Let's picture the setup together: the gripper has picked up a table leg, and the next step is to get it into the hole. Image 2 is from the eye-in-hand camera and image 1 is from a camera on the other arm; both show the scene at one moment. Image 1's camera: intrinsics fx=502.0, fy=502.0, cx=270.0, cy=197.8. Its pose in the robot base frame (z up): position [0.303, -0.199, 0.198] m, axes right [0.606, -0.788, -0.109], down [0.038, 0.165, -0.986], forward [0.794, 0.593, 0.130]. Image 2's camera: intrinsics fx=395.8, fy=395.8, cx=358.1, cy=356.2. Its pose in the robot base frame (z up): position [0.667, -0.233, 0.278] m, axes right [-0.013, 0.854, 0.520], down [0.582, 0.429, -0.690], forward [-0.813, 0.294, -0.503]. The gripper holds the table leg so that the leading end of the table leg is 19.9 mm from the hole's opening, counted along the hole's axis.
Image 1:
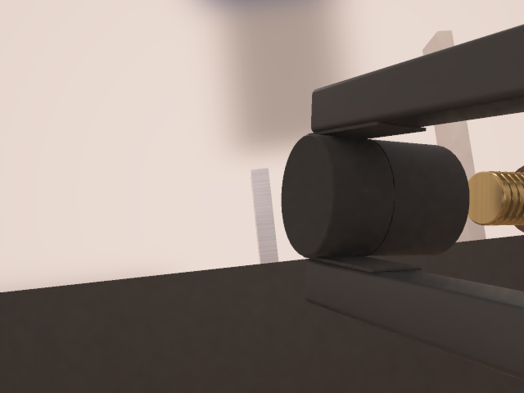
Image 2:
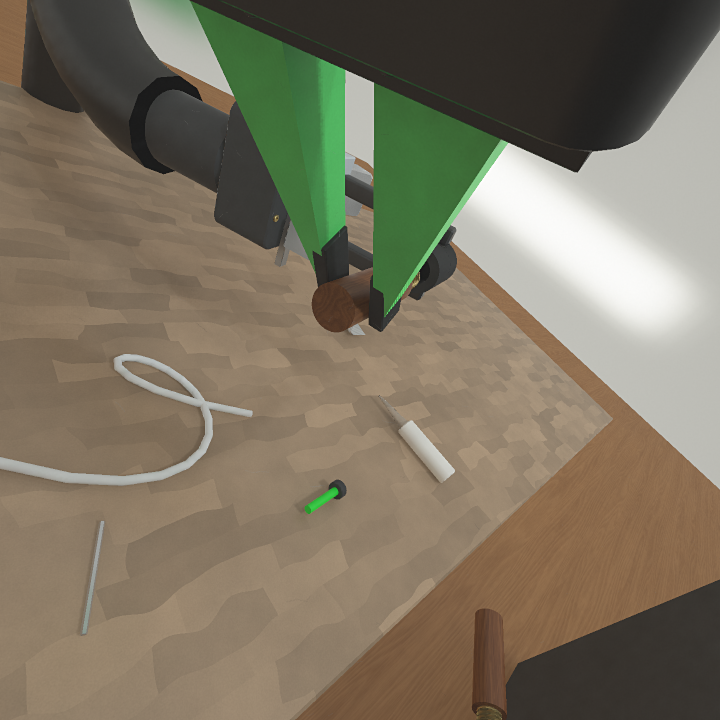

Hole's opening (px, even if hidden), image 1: x=429, y=200
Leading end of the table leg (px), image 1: x=481, y=198
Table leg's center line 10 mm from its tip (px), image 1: x=507, y=198
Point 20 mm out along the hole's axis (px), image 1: x=487, y=202
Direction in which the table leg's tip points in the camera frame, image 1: [-0.93, -0.01, -0.38]
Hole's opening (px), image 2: x=416, y=270
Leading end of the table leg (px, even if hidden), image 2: x=407, y=275
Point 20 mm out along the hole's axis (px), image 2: x=403, y=275
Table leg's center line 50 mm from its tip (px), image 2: x=368, y=292
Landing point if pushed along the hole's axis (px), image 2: x=420, y=270
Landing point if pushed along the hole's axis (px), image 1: x=424, y=195

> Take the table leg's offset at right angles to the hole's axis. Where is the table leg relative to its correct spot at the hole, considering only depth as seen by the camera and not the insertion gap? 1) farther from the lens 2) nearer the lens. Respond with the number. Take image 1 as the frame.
1

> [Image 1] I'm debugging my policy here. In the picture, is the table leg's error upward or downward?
Upward

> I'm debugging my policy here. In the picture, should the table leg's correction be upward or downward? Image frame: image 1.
Downward

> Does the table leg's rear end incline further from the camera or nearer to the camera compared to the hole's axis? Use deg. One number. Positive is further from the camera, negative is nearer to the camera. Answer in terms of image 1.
1
